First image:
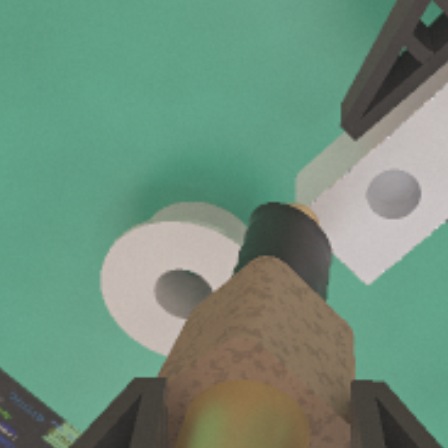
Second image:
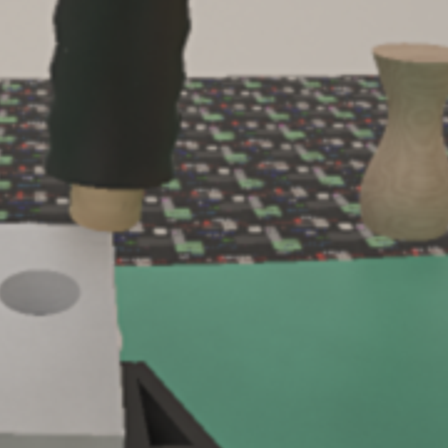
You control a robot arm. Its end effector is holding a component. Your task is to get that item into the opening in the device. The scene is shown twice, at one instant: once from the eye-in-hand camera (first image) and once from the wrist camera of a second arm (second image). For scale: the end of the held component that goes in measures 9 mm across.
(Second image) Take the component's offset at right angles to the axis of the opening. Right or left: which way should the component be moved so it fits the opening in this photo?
left
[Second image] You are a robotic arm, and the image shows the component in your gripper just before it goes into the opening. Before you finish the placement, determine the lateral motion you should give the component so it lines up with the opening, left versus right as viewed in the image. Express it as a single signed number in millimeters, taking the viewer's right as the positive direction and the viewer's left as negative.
-8 mm
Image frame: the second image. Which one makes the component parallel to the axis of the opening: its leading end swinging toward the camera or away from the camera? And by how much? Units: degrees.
Away, 3°
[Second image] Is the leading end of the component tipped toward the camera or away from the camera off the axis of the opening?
Toward
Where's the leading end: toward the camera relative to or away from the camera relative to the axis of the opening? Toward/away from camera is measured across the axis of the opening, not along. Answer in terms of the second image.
Away
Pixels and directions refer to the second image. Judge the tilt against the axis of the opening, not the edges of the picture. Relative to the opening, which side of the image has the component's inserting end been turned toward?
Left
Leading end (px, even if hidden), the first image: [294, 225]
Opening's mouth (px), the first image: [393, 194]
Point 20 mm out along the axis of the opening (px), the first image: [402, 246]
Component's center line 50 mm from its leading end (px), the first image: [257, 386]
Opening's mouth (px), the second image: [39, 291]
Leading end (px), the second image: [105, 216]
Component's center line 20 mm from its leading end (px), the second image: [118, 67]
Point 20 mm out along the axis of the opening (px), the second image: [39, 133]
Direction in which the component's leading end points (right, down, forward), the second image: [-0.05, 0.95, 0.30]
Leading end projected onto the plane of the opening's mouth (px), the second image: [104, 221]
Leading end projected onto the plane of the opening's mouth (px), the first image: [294, 223]
